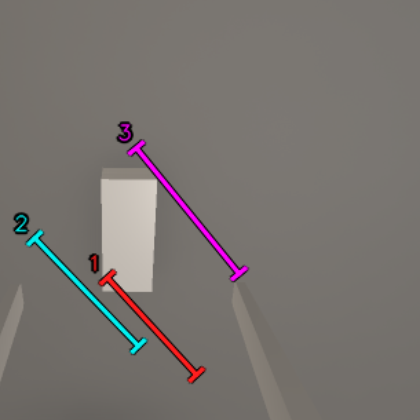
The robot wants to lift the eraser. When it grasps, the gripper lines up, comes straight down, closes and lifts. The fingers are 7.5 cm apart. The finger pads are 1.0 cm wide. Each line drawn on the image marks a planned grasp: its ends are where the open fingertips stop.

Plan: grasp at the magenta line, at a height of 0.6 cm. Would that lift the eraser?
No
